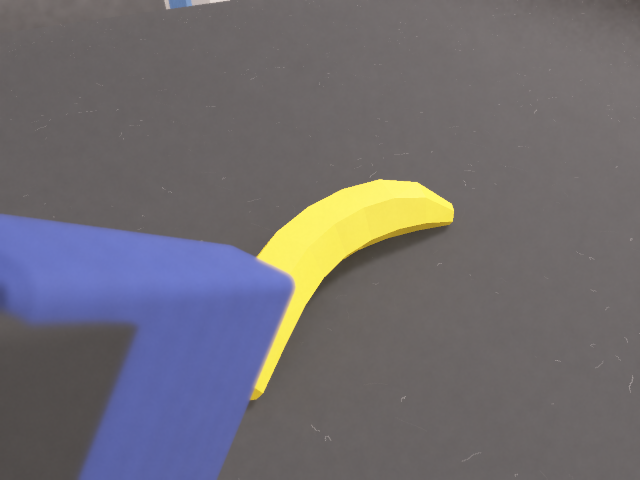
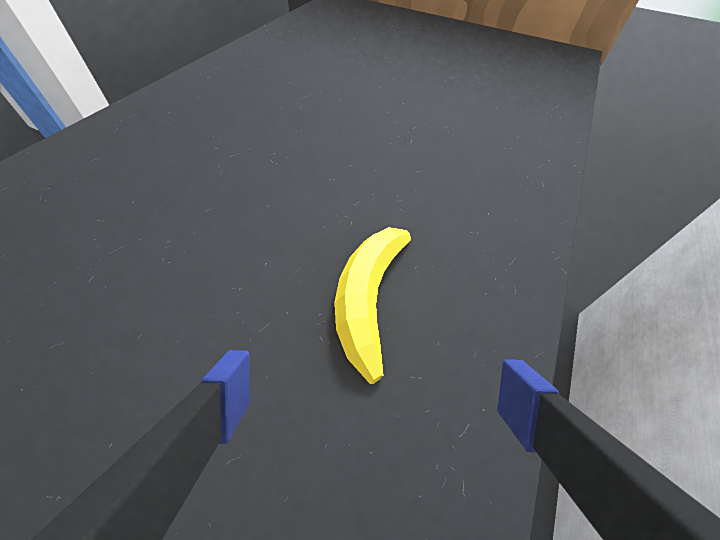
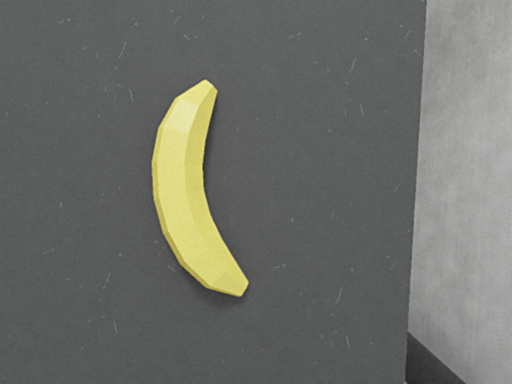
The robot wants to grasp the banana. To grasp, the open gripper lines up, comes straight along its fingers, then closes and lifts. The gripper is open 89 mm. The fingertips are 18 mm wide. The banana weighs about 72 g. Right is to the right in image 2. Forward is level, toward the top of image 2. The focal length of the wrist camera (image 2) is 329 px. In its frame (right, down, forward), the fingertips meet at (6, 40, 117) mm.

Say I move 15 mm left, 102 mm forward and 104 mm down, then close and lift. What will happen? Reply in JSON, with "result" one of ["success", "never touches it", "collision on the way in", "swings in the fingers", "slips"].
{"result": "success"}

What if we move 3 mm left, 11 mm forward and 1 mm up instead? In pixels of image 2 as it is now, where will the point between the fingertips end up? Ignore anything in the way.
(366, 351)

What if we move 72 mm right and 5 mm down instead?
(565, 389)

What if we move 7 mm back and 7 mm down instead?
(374, 407)

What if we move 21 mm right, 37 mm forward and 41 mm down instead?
(408, 335)

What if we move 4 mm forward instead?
(374, 370)

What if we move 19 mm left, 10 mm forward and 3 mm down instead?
(323, 356)

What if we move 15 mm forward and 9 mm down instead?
(373, 350)
